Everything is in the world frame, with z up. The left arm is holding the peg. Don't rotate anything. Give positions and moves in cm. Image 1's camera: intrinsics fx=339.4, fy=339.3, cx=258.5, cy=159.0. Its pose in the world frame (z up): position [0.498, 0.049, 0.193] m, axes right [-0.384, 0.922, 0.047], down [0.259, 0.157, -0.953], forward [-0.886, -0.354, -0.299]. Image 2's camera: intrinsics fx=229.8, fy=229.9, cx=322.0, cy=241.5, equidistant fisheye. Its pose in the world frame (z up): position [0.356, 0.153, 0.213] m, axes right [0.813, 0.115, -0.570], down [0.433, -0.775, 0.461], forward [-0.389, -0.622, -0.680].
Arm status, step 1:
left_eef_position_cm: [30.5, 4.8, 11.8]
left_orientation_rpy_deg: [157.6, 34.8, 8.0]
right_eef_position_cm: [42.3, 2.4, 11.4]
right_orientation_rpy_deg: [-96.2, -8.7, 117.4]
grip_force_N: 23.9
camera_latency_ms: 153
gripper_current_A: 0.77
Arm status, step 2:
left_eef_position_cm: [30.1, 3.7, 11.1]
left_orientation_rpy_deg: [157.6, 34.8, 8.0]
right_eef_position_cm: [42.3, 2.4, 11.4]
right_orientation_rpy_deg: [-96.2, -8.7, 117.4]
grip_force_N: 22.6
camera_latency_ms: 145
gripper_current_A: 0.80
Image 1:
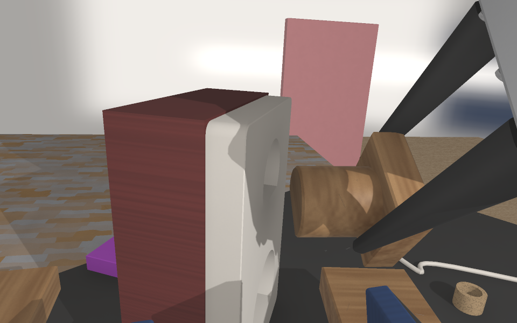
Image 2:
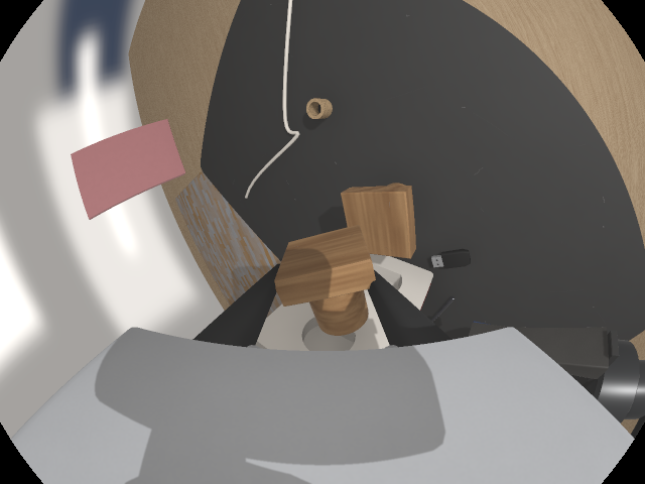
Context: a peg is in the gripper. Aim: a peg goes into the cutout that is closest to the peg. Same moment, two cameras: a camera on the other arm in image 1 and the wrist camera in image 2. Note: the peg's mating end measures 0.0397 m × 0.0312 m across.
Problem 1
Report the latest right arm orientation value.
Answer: [-96.2, -8.7, 117.4]
